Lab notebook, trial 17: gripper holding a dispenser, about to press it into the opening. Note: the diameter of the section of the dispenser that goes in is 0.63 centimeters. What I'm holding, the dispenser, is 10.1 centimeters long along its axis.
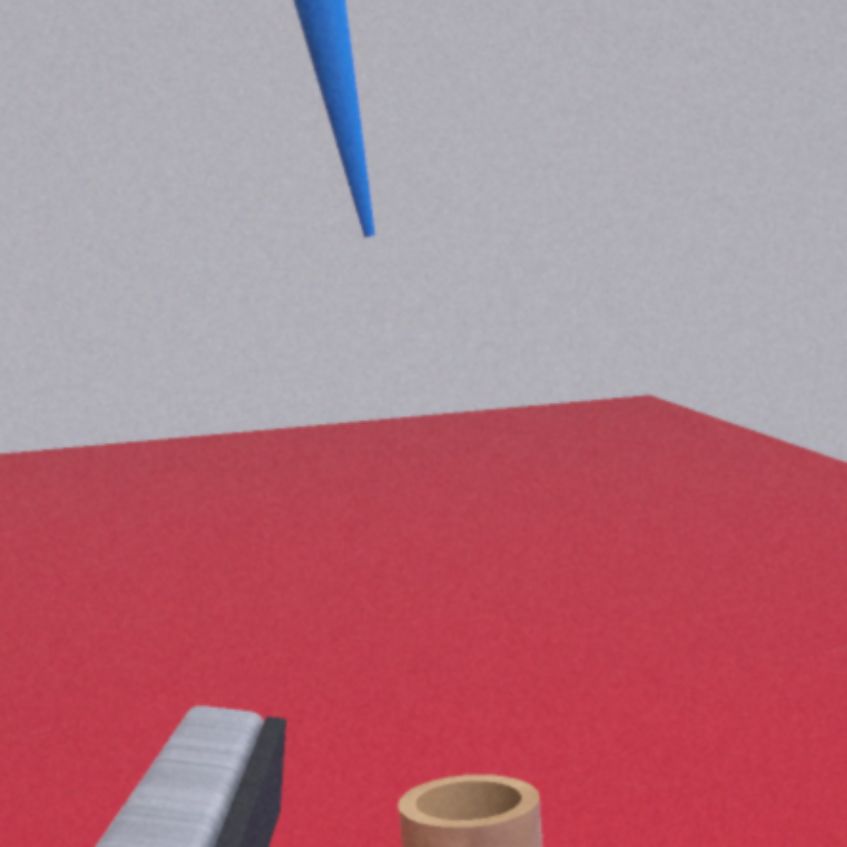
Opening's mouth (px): [468, 799]
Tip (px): [369, 236]
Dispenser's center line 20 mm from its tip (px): [328, 40]
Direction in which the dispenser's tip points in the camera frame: [0.21, 0.94, 0.26]
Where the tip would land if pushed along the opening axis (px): [415, 790]
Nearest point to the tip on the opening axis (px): [427, 231]
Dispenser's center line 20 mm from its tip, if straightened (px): [353, 36]
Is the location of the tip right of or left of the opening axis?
Left
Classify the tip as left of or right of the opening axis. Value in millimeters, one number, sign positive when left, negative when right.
6.1
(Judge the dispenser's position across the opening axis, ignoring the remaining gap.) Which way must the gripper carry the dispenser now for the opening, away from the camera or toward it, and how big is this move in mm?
Toward the camera, 4.4 mm.
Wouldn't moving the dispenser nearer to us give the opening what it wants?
Yes
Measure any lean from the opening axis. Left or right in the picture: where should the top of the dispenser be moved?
Right
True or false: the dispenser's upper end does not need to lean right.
false
